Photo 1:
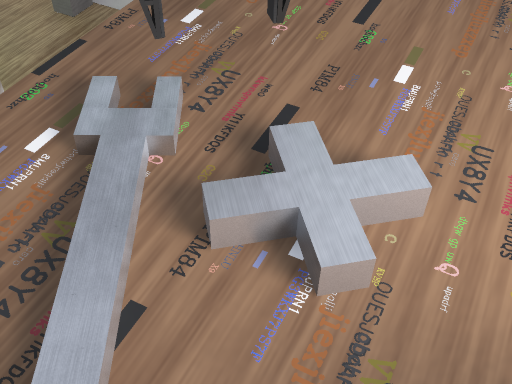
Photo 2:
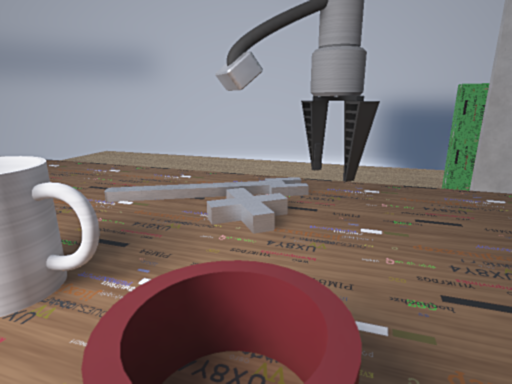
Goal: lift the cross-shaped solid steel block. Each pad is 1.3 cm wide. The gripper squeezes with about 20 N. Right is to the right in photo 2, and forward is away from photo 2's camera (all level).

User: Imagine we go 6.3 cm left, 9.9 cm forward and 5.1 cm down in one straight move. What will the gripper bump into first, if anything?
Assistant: The wrench
